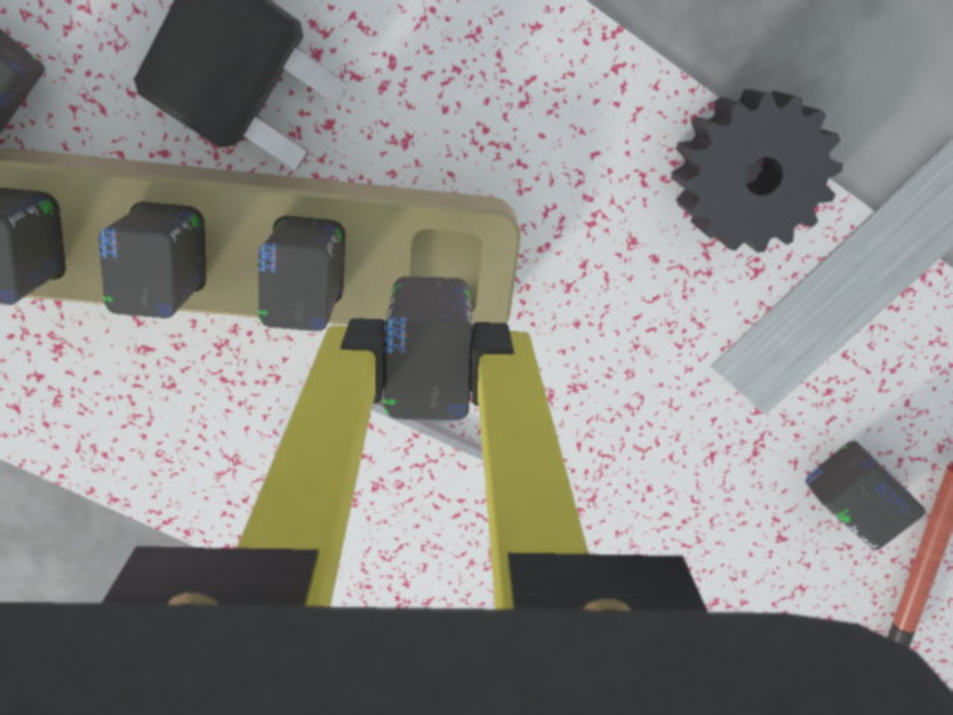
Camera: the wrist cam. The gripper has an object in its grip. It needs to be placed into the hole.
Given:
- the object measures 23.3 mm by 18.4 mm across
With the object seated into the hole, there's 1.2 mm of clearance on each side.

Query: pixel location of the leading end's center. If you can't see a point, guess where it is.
(430, 322)
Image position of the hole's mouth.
(444, 273)
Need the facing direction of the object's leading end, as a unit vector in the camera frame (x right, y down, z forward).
[-0.03, -0.39, 0.92]
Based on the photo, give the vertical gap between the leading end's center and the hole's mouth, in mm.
42.7
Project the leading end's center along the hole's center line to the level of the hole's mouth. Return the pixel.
(432, 270)
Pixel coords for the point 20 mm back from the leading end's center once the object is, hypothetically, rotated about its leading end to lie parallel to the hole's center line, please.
(429, 354)
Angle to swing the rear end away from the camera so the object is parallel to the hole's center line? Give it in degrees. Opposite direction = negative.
1
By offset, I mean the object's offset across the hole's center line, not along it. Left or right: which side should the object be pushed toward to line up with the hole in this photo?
right
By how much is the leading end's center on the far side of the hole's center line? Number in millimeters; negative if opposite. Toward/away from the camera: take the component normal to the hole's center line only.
-1.0
